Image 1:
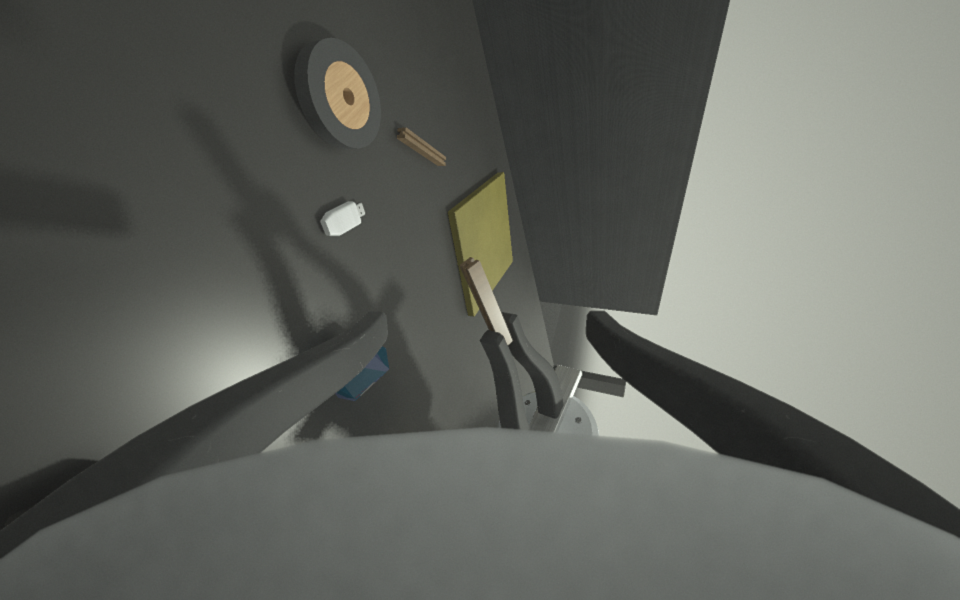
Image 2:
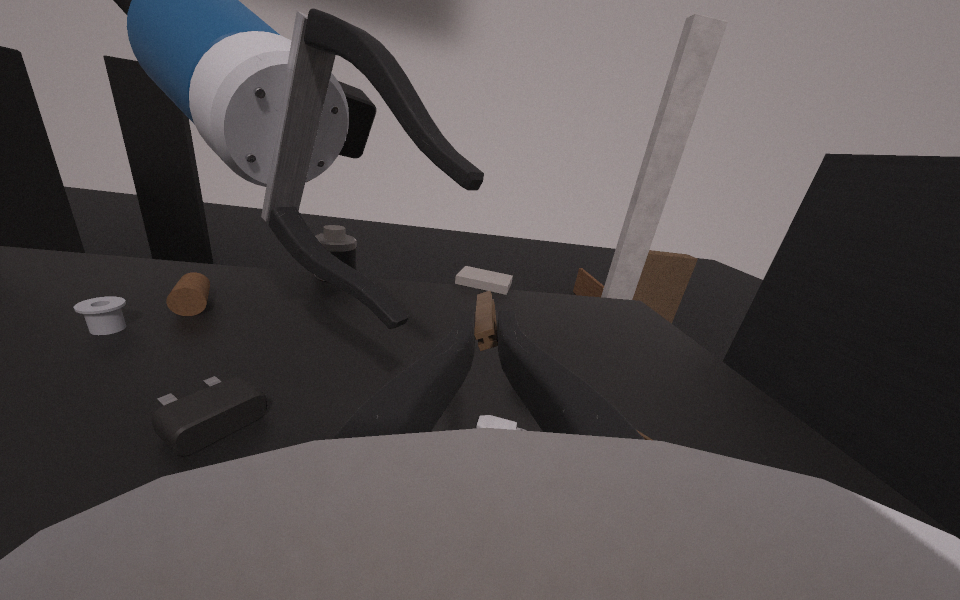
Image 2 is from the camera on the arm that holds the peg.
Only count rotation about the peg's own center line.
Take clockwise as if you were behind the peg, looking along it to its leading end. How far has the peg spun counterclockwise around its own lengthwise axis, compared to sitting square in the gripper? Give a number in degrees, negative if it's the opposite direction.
18
